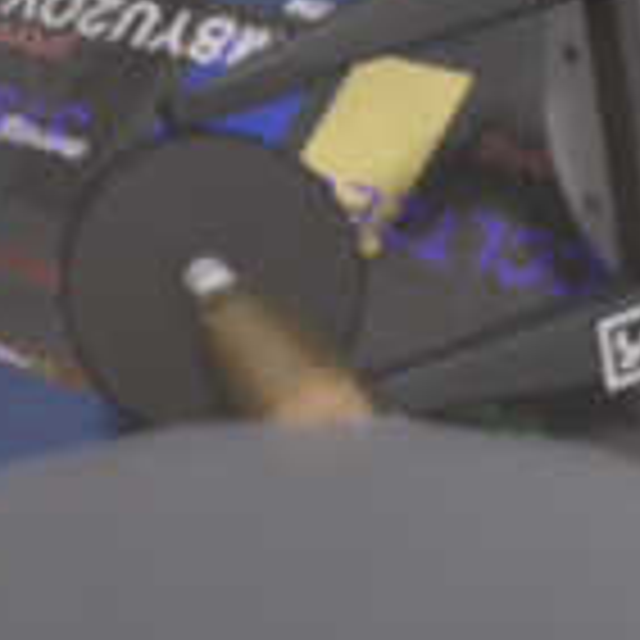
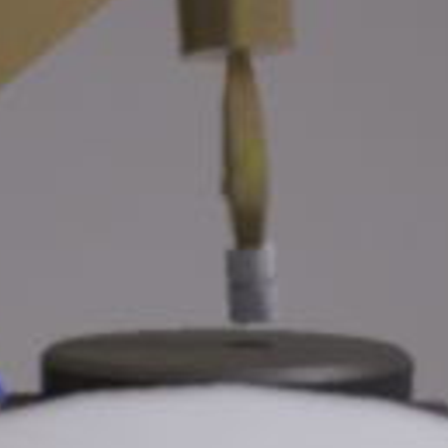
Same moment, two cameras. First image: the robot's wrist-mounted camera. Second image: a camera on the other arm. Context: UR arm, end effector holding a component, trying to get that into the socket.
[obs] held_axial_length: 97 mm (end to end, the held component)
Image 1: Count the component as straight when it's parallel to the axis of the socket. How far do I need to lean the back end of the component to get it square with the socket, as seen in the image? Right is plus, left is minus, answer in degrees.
-4.6°
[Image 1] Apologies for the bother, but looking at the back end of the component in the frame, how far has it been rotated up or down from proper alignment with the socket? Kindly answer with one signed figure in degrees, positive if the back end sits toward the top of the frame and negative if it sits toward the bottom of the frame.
-4.1°
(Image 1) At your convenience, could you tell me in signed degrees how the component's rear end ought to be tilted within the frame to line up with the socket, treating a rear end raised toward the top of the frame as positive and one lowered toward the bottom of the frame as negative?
+4.1°
